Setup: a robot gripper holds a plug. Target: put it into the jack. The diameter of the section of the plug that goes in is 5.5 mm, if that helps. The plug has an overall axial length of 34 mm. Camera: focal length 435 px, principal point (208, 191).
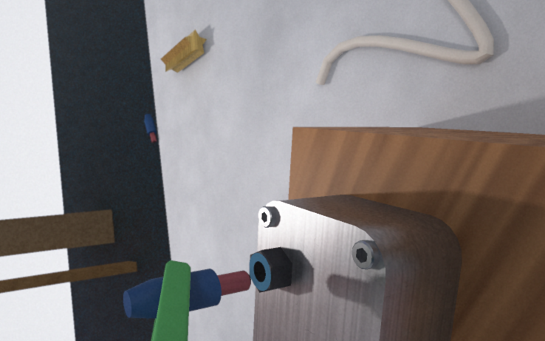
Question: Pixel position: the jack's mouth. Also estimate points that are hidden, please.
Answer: (259, 271)

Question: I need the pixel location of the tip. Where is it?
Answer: (247, 279)

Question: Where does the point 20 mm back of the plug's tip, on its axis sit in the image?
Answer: (181, 293)

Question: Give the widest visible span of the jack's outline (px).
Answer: 21

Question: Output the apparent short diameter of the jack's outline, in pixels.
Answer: 11

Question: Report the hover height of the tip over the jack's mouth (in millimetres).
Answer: 6

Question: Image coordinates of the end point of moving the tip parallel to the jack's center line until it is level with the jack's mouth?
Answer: (266, 276)

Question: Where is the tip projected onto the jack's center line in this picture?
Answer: (240, 275)

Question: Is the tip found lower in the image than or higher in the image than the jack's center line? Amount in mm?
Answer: 2 mm lower

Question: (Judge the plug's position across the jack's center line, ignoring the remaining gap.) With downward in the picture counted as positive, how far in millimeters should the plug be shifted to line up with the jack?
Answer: -2 mm

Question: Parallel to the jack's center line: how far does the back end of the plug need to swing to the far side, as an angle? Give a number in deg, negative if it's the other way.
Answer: 0

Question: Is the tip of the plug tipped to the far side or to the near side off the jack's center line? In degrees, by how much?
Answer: 0°

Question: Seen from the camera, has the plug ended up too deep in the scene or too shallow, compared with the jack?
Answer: Too shallow

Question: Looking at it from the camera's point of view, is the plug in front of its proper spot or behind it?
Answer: front

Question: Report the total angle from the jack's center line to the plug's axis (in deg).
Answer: 0

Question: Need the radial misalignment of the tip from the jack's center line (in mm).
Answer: 3
